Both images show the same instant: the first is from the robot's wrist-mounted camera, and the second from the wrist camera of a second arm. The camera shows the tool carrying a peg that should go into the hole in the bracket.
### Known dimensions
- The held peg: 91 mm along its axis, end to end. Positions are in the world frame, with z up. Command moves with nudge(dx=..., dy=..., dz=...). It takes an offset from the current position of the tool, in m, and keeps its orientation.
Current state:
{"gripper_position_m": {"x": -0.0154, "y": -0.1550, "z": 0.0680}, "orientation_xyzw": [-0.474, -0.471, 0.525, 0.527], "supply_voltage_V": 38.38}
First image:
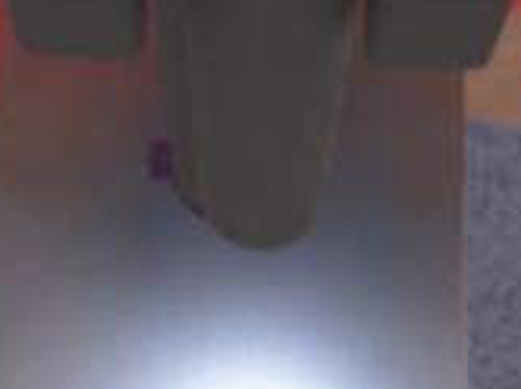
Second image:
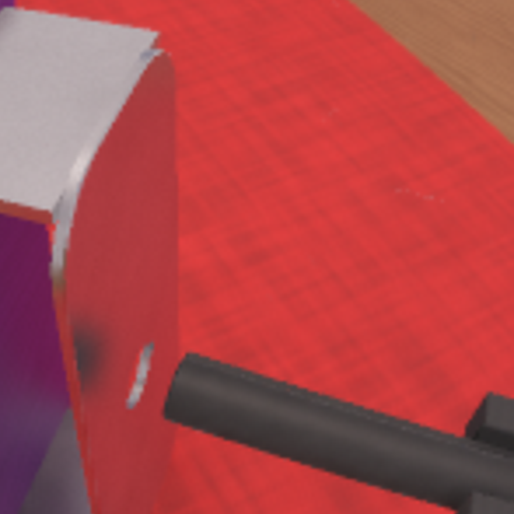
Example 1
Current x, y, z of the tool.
{"x": -0.0154, "y": -0.1550, "z": 0.0680}
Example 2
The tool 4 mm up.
nudge(dx=0.0000, dy=0.0000, dz=0.0040)
